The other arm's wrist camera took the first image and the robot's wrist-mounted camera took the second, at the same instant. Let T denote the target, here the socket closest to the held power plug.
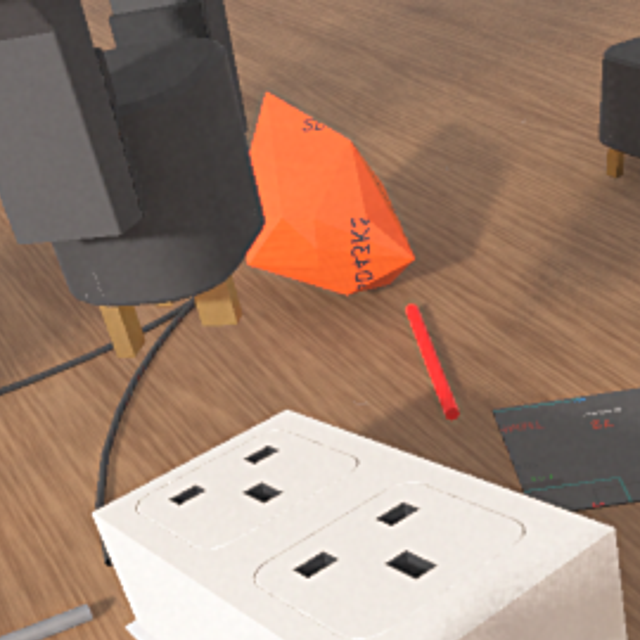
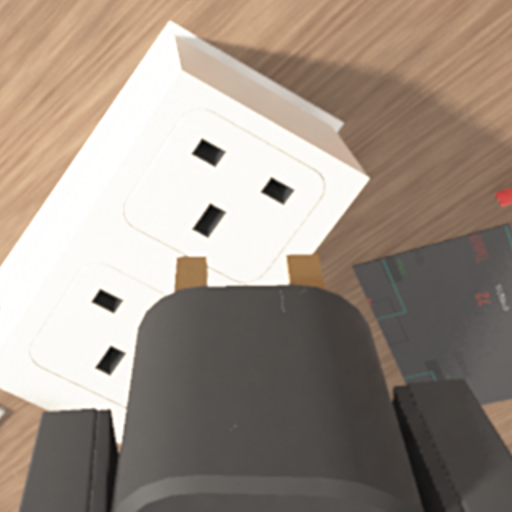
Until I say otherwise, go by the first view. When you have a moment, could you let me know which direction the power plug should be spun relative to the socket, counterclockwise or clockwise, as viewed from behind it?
Clockwise

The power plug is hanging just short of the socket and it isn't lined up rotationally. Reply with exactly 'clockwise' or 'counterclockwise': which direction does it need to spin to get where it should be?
clockwise

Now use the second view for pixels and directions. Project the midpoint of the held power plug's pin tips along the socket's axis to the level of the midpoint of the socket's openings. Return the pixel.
[223, 198]

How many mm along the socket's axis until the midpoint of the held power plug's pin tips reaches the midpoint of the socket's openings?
40.7 mm

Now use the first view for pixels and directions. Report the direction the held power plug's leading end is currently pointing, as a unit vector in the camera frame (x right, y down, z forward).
[0.18, 0.75, 0.63]

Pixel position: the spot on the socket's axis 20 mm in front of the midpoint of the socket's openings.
[221, 408]

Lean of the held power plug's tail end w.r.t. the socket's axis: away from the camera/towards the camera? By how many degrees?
Towards, 8°

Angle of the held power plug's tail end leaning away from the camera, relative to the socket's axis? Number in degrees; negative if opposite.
-8

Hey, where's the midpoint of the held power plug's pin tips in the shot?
[191, 323]

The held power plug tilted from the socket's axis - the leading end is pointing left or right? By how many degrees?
Left, 1°

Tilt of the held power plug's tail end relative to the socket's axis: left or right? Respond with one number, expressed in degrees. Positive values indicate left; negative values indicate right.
-1

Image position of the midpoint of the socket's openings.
[245, 484]

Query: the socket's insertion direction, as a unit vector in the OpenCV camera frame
[0.23, 0.83, 0.52]

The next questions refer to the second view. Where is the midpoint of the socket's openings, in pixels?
[224, 199]

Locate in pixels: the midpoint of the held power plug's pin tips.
[248, 298]

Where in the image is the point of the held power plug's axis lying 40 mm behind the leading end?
[262, 493]

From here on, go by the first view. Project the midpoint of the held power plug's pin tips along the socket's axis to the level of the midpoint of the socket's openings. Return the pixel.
[243, 484]
